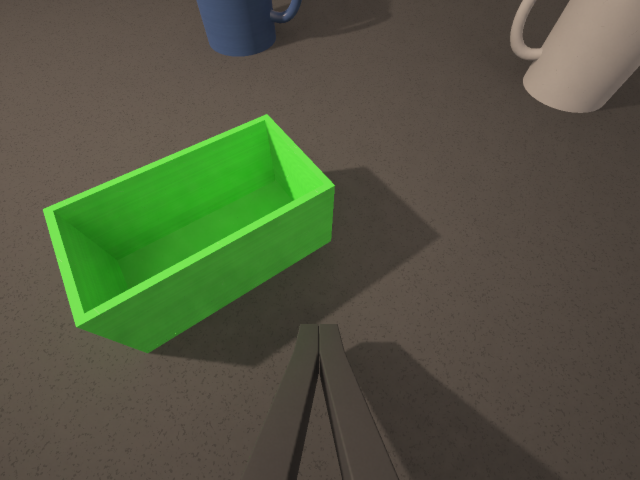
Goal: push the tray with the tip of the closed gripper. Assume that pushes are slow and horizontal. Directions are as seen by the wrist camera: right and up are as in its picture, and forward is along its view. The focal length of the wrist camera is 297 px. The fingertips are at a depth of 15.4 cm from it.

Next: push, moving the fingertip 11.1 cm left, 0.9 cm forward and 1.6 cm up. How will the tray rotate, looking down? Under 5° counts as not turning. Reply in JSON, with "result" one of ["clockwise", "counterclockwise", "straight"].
{"result": "clockwise"}
